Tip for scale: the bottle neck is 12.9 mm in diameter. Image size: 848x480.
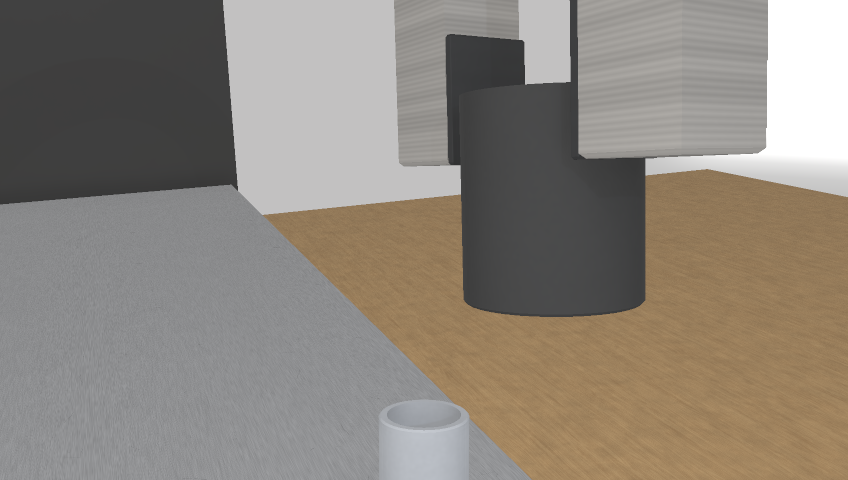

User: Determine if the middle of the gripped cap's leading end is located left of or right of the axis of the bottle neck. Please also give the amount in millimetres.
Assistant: right, 15.5 mm
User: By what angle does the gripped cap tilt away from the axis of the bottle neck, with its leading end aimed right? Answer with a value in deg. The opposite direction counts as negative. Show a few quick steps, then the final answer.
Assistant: Leading end at [552, 300]
20 mm back along its center line: [550, 110]
If it were straight, that would be at [556, 110]
The difference has a component of 5.6 px left
At about 9.72 px/mm, that's 5.6 / 9.72 = 0.6 mm
Its rear end leans asin(0.6 / 20) = 2° that way, so its leading end points right
Final answer: 2
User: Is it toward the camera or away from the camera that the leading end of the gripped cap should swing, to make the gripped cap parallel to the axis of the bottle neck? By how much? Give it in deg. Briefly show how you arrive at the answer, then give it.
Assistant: If it were straight, the gripped cap would be seen about 79° from end-on
It's seen about 80° from end-on
Its rear end leans 80 - 79 = 1° away from the camera, so its leading end points toward the camera
Final answer: away, 1°
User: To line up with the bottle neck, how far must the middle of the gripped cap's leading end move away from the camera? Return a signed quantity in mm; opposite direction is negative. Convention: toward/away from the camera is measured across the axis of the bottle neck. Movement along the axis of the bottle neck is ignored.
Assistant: 22.9
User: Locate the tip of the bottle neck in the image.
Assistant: [423, 414]
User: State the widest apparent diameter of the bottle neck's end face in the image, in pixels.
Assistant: 90 px
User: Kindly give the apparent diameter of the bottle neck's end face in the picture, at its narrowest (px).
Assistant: 32 px
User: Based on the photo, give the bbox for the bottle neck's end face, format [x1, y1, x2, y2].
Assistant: [378, 399, 469, 430]
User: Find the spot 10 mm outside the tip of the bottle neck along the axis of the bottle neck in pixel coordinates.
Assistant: [423, 345]
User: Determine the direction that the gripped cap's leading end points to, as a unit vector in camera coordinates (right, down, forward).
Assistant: [0.03, 1.00, 0.09]
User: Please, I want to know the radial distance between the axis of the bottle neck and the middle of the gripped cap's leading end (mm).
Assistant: 27.7 mm
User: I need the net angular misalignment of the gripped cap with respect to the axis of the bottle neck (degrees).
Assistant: 2°
